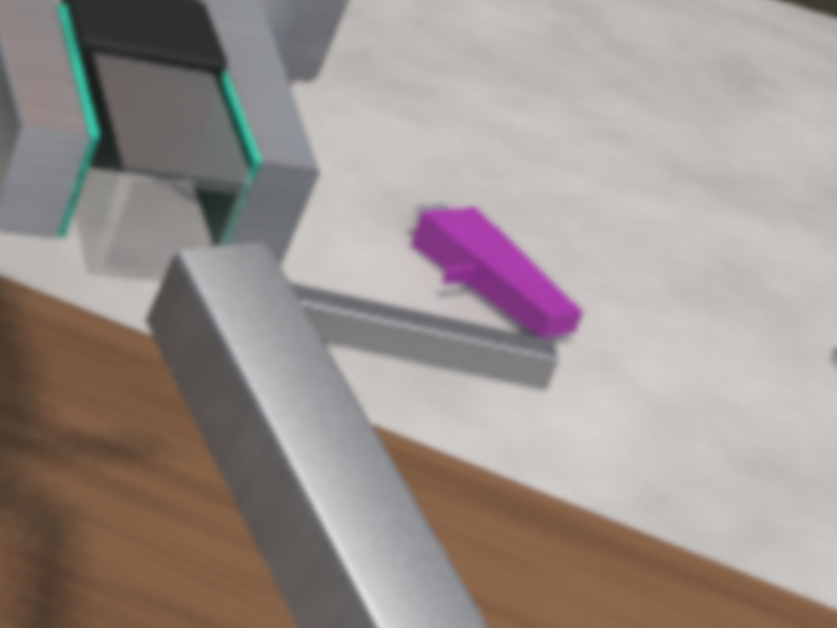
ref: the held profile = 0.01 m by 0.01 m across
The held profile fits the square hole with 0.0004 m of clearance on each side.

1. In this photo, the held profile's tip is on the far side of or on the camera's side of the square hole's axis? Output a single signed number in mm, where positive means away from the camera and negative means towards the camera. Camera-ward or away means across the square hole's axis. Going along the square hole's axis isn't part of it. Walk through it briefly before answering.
Tip at [206, 282], square hole at [170, 229]
Gap along the axis ≈ 13.7 mm
Pushed straight in, it lands at [180, 196]
Its miss has a component of 29.3 px towards the camera
Scale that way ≈ 7.75 px/mm
Offset = 29.3 / 7.75 = 3.8 mm
Final answer: -3.8
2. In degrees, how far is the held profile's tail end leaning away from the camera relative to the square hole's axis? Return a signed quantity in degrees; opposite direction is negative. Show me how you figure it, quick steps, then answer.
Tip at [206, 282]
30 mm back along its center line: [348, 547]
If it were straight, that would be at [280, 524]
The difference has a component of 56.1 px away from the camera
At about 7.88 px/mm, that's 56.1 / 7.88 = 7.1 mm
Its tail end leans asin(7.1 / 30) = 14° that way, so its tip points towards the camera
Final answer: 14
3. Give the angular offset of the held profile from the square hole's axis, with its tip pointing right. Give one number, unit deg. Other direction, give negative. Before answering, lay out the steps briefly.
Tip at [206, 282]
30 mm back along its center line: [348, 547]
If it were straight, that would be at [280, 524]
The difference has a component of 60.0 px right
At about 12.47 px/mm, that's 60.0 / 12.47 = 4.8 mm
Its tail end leans asin(4.8 / 30) = 9° that way, so its tip points left
Final answer: -9
